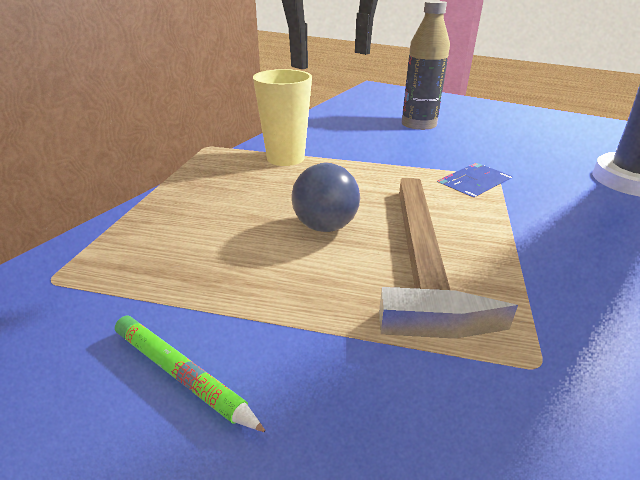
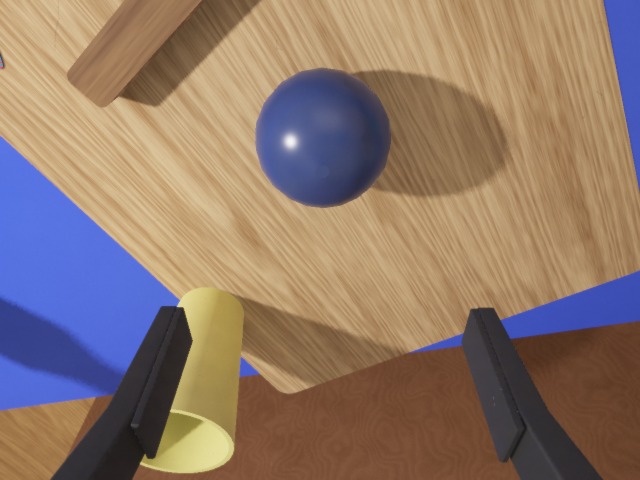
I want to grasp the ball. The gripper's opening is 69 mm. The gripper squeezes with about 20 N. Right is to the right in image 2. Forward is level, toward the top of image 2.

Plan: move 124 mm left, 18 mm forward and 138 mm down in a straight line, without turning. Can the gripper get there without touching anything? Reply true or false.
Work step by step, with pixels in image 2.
Path of the gripper's tip: (326, 324) to (71, 85)
Height above the table: 163 mm to 25 mm
Nothing is in the way.
Answer: true
